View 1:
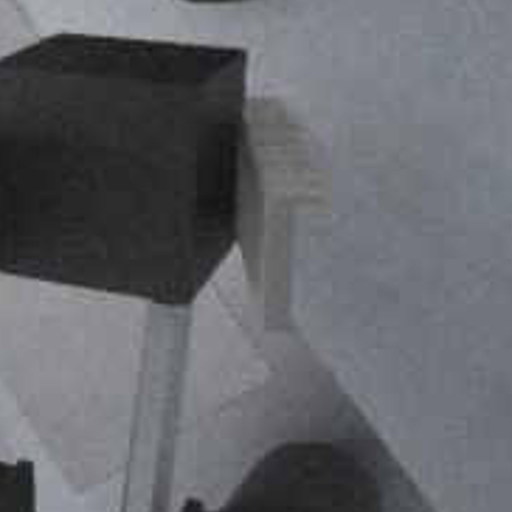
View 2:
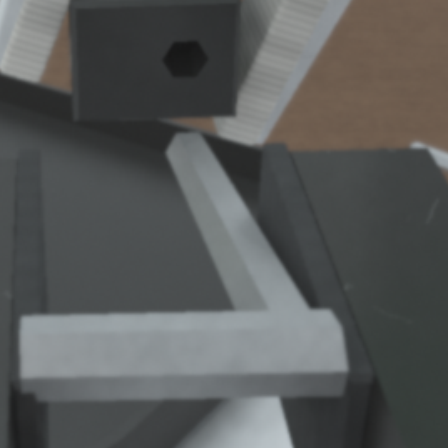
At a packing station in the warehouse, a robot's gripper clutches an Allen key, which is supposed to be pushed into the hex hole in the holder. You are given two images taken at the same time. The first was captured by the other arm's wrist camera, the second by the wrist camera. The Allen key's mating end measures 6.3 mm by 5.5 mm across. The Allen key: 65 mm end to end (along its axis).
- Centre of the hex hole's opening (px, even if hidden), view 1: [151, 266]
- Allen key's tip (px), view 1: [170, 300]
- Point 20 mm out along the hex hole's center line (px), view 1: [147, 414]
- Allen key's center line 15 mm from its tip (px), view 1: [156, 413]
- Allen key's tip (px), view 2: [188, 151]
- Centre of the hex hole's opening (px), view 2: [185, 59]
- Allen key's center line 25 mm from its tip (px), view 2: [217, 206]
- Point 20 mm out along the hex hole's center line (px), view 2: [206, 131]
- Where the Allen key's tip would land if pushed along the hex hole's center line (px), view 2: [180, 119]
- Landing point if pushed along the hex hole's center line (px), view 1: [172, 237]
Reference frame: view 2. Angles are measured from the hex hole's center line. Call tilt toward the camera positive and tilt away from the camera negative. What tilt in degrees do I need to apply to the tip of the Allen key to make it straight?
+17°
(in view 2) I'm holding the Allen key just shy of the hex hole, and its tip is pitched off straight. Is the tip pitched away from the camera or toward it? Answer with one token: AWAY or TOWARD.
AWAY
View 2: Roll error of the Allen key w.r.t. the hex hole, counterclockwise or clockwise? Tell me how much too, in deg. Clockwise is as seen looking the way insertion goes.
0 degrees
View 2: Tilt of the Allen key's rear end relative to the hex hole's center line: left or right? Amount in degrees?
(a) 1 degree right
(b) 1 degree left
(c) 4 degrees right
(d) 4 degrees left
c
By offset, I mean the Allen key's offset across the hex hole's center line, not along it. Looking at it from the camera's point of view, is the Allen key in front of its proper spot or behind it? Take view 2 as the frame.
behind
